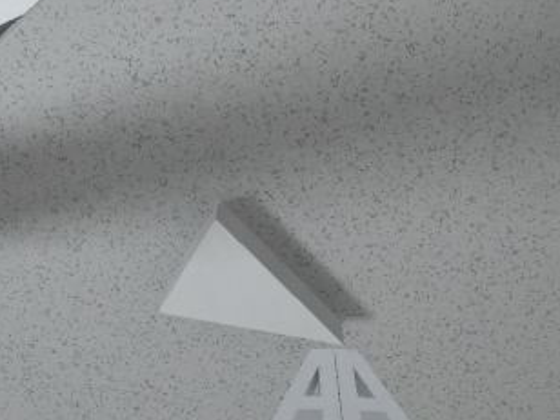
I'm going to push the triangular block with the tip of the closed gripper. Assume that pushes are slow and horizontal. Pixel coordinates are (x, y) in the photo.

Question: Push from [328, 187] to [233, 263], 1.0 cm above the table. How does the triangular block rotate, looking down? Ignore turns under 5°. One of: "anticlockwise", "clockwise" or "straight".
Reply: anticlockwise
